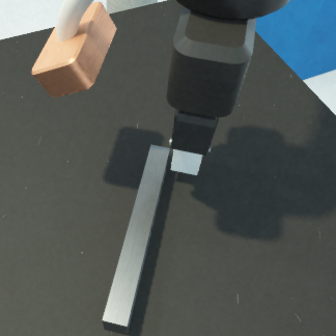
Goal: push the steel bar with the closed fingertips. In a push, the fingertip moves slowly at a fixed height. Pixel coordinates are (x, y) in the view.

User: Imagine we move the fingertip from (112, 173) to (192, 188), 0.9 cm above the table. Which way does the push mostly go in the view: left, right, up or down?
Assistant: right

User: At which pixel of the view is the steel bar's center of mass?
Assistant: (140, 230)

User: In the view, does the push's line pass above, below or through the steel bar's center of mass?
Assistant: Above it

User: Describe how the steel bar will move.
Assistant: It slides, and turns clockwise by about 35° (seen from above).
